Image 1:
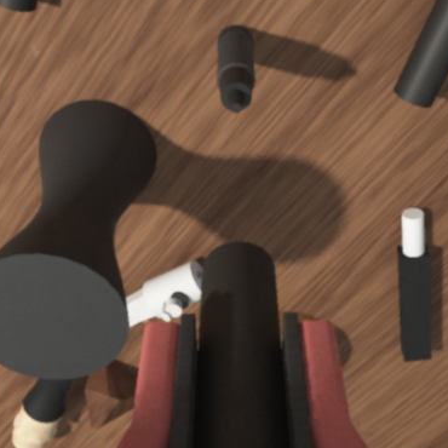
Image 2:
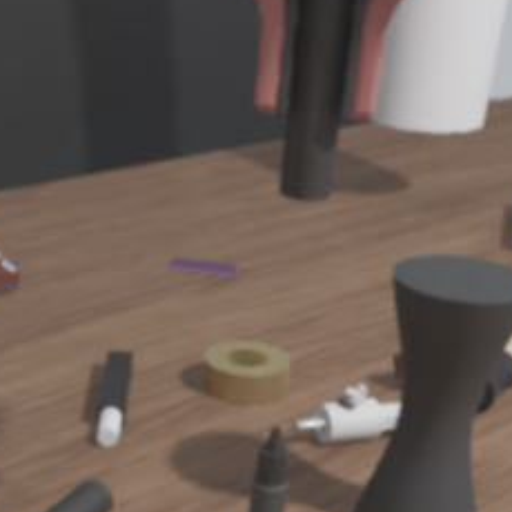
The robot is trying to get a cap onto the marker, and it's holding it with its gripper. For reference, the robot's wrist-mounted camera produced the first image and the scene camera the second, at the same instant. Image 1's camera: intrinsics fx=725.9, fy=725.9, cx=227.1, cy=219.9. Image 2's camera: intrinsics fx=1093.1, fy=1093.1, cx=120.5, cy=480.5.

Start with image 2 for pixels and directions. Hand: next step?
It's lined up and straight, so push it straight on.
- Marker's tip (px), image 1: [236, 108]
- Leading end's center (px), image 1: [238, 269]
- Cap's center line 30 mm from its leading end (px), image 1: [240, 416]
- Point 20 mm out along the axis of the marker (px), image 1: [236, 150]
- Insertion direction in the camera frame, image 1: [0.00, -0.56, 0.83]
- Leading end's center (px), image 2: [304, 194]
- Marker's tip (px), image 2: [276, 428]
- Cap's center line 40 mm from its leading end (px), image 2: [327, 3]
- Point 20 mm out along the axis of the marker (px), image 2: [285, 356]
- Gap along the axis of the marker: 60 mm
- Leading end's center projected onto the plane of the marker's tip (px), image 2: [276, 428]
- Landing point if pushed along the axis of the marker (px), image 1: [236, 108]
